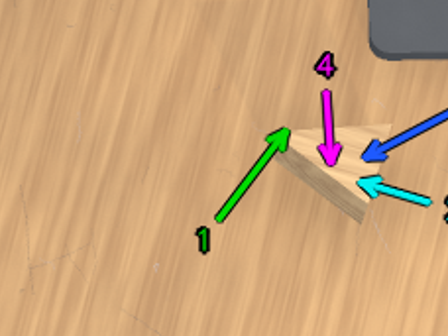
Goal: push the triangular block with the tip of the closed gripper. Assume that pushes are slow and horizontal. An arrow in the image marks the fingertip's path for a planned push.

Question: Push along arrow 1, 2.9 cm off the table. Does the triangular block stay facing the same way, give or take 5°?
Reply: No.
